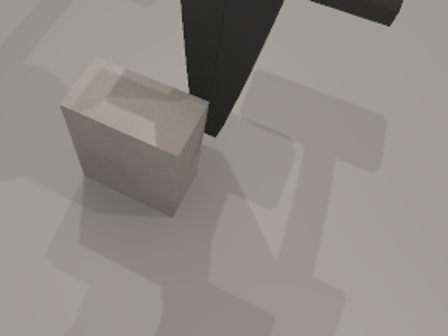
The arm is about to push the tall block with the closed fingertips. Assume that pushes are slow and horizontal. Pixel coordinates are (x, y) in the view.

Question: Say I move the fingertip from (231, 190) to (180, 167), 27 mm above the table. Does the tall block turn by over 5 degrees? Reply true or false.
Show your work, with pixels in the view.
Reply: In the view, it goes mostly left.
The center of mass is at (137, 144). Projected to the push's height, it's at (138, 148).
The push's line passes through the center of mass.
Pushing left, through the center of mass, slides it with almost no turn.
Answer: false
